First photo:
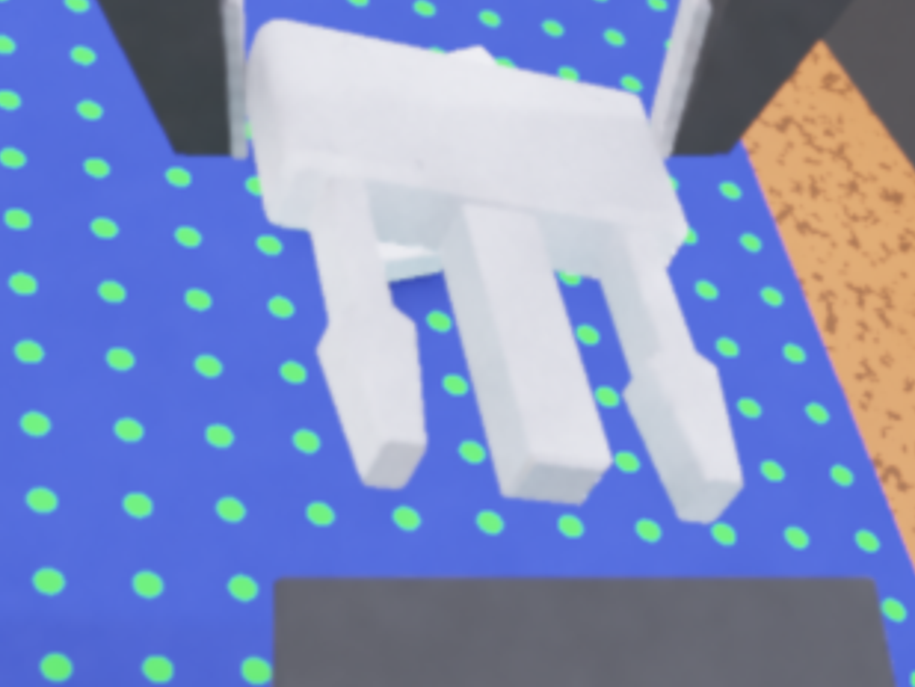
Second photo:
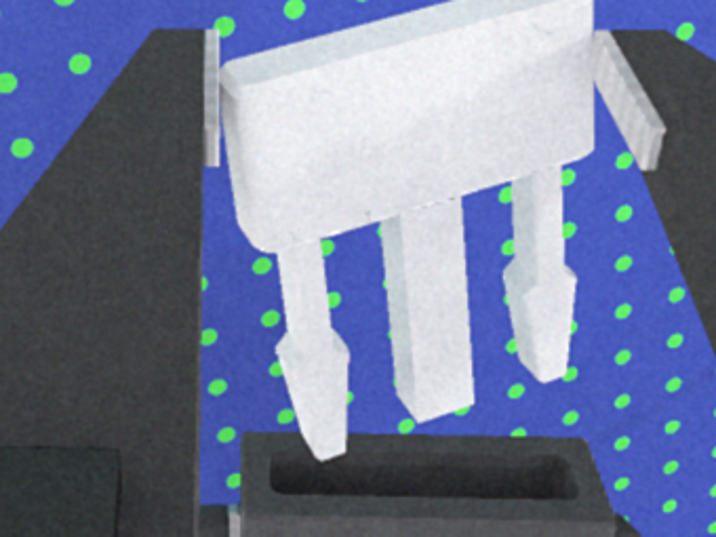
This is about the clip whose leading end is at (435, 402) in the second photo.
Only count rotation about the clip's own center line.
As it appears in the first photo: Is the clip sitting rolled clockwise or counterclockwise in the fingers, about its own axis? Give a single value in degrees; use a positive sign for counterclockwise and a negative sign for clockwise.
-19

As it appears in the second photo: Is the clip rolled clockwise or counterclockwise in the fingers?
counterclockwise

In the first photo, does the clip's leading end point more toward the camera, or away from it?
toward

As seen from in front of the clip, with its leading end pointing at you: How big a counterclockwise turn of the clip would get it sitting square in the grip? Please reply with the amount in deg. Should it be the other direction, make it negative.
19

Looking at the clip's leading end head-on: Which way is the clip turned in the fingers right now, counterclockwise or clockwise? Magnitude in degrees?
clockwise, 19°
